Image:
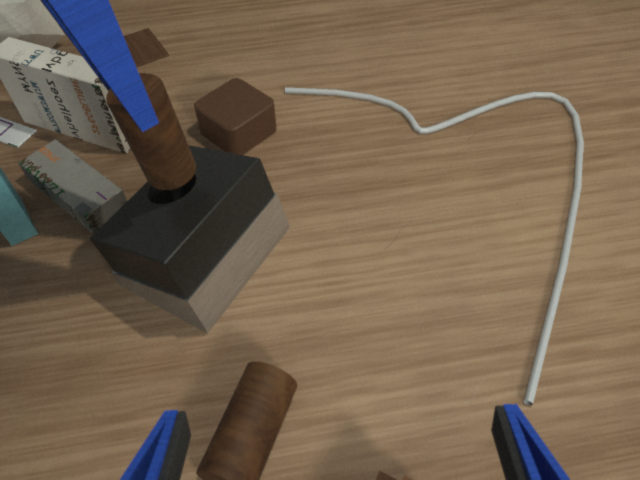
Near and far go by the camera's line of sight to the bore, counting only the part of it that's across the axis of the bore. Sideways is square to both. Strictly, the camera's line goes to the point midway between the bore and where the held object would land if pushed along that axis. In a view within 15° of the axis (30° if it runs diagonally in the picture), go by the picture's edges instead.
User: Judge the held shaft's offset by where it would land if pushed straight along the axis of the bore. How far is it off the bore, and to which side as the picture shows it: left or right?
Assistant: 3.6 mm to the right

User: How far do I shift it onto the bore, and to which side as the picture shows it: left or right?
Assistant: 3.6 mm to the left

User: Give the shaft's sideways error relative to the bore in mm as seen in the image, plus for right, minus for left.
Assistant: +3.6 mm

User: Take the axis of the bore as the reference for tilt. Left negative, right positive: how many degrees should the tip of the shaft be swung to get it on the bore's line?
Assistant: 3°

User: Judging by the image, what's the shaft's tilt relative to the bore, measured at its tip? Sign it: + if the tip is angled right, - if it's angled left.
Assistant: -3°

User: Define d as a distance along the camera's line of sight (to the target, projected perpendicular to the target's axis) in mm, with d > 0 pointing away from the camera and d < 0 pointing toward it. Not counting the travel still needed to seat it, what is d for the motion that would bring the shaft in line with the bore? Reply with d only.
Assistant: 4.2

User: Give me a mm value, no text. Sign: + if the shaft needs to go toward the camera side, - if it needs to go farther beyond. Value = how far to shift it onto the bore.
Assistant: -4.2

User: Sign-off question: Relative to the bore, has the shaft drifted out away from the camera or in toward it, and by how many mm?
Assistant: In toward the camera, 4.2 mm

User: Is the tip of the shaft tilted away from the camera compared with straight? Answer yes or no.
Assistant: yes

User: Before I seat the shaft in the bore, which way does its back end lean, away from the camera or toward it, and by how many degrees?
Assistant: Toward the camera, by 14 degrees.
